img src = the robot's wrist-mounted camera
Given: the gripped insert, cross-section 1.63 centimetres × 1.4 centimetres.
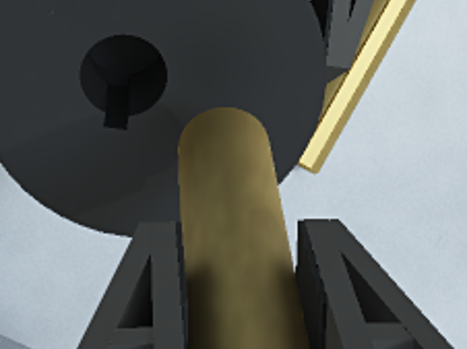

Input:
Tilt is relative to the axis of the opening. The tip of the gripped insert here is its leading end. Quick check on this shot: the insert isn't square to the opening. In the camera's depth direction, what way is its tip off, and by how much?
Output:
Toward the camera, 2°

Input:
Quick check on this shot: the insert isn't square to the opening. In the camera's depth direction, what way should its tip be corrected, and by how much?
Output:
Away from the camera, 2°

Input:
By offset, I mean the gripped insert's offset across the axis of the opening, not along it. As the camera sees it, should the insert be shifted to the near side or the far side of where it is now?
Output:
the near side

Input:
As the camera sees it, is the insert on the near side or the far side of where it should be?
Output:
the far side

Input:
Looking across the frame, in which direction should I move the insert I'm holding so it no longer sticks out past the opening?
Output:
To the left.
